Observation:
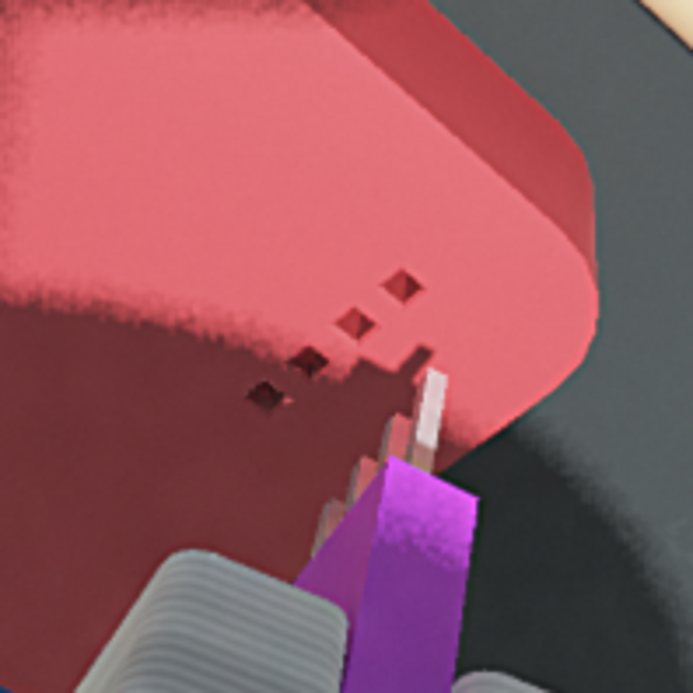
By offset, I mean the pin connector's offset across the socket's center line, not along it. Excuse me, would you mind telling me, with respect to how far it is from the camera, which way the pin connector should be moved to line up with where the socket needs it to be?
Nearer the camera
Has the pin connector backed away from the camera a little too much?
Yes
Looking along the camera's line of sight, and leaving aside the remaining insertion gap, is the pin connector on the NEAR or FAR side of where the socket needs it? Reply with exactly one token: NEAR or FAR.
FAR
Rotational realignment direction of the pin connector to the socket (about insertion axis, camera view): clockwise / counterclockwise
clockwise
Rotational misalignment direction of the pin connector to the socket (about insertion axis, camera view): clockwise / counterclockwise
counterclockwise
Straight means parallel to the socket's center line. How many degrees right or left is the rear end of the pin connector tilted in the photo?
3° left.
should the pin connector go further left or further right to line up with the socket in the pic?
further left
